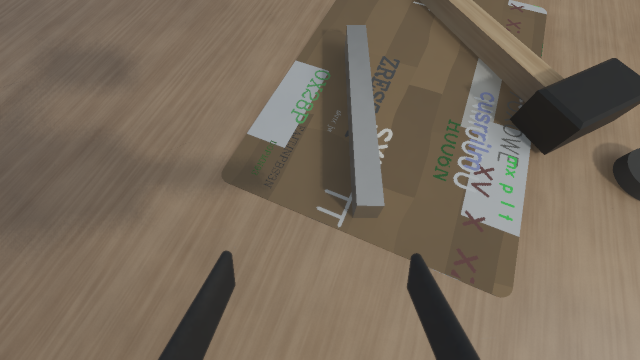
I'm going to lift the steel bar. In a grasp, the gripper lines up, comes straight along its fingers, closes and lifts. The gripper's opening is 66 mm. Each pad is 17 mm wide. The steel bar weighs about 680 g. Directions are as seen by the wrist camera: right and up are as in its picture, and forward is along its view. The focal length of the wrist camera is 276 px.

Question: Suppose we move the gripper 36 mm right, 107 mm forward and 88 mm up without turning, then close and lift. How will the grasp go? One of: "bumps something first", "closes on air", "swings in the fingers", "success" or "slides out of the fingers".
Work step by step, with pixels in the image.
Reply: Open fingertips: (324, 109) and (410, 110)
Their height above the table: 30 mm
Way in: clear.
The fingers overlap it by 2 mm from their tips.
They meet a corner or a slope.
That's too steep for friction to hold.
Answer: slides out of the fingers

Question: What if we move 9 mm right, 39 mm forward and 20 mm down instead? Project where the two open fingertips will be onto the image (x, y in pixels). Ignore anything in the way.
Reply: (274, 283) and (401, 285)

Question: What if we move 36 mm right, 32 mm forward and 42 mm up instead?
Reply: (325, 164) and (458, 165)
